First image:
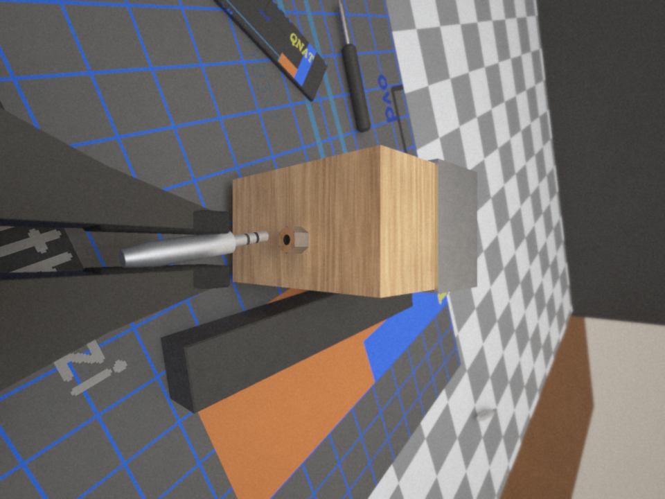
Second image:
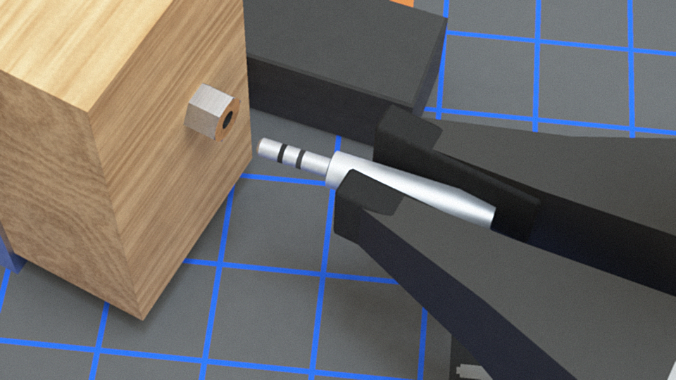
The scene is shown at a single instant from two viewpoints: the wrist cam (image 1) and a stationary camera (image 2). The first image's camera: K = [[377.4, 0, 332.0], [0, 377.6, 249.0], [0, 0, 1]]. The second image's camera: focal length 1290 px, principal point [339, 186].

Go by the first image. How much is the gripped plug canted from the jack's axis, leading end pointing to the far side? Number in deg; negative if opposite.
1
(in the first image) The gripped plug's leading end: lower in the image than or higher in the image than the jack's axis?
higher
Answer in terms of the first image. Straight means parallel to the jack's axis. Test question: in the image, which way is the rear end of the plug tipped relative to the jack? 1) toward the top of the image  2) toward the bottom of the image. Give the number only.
2
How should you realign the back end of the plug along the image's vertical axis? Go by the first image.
Tilt it up
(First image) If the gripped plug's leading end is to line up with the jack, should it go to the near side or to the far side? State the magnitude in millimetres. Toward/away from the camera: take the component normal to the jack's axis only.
1.7 mm to the near side
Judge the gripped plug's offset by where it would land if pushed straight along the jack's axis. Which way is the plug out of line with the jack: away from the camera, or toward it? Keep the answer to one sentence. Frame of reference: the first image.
It is out of line away from the camera.
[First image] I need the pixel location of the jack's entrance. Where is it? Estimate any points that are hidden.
[286, 239]
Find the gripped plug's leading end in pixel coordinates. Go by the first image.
[266, 235]
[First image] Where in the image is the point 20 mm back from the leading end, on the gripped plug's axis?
[211, 244]
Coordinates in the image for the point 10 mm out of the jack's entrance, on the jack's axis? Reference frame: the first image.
[262, 239]
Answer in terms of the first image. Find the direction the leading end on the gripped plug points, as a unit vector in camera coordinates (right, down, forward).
[0.68, -0.16, 0.72]
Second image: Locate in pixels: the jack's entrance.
[227, 119]
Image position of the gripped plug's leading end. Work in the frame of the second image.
[258, 146]
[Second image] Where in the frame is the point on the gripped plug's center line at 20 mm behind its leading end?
[363, 179]
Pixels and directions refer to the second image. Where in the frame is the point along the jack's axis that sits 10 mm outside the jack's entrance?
[275, 142]
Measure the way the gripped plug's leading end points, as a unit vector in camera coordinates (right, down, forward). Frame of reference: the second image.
[-0.94, -0.30, 0.15]
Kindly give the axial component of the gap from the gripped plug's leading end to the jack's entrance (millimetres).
7.2
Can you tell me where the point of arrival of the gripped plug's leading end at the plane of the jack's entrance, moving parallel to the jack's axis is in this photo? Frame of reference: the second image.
[224, 129]
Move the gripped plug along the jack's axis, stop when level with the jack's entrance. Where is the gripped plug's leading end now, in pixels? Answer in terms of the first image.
[283, 236]
